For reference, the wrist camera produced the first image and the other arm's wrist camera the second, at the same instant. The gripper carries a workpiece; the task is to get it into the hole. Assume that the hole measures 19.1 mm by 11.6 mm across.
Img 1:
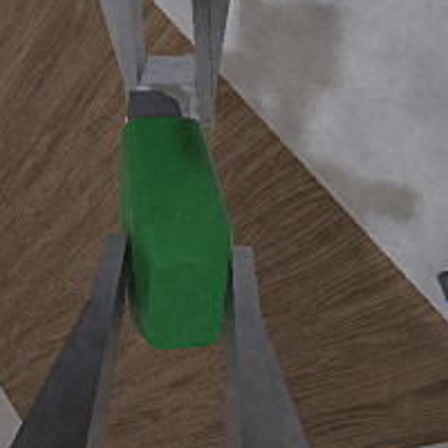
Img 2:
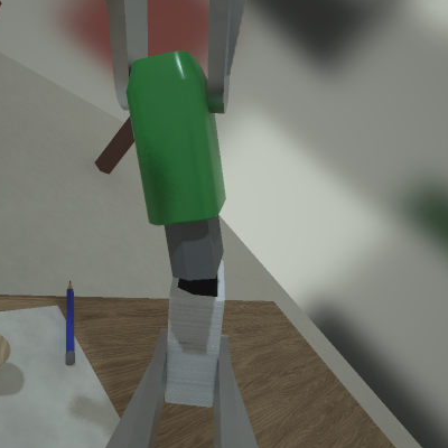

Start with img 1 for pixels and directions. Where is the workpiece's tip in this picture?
(151, 125)
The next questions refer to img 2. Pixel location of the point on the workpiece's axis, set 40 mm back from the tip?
(174, 104)
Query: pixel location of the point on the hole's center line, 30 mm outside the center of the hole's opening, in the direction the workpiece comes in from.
(206, 181)
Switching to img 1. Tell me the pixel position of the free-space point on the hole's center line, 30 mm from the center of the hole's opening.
(144, 231)
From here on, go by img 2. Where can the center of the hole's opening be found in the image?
(198, 276)
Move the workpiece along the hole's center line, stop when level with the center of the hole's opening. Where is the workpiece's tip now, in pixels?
(195, 306)
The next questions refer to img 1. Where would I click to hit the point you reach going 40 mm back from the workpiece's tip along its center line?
(177, 263)
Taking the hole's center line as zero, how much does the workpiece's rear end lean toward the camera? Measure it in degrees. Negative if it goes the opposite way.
-6.6
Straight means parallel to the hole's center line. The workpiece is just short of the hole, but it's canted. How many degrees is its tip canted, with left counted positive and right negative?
+15.0°
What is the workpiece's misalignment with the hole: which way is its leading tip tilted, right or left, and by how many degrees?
Left, 15.0 degrees
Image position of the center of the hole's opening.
(161, 159)
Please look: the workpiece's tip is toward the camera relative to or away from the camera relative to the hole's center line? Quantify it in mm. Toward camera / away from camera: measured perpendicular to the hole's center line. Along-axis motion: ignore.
toward, 14.2 mm
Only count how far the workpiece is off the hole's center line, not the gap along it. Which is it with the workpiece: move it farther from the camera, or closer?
Move it farther from the camera, 14.2 mm.
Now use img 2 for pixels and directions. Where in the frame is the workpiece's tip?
(199, 266)
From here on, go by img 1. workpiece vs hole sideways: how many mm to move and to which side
3.9 mm, right
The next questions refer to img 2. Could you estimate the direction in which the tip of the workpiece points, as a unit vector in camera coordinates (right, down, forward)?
[0.15, 0.97, 0.19]
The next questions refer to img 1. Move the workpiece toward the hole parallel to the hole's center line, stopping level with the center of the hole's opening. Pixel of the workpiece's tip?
(158, 102)
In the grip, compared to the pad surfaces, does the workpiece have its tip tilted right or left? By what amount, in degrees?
left, 11.1°
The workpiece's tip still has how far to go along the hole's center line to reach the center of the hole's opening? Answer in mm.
12.3 mm
